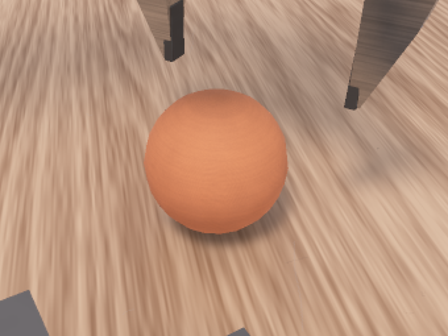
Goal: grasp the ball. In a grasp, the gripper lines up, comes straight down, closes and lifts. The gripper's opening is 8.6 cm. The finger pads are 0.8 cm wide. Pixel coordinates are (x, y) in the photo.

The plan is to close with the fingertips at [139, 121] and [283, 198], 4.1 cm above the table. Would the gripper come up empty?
No.
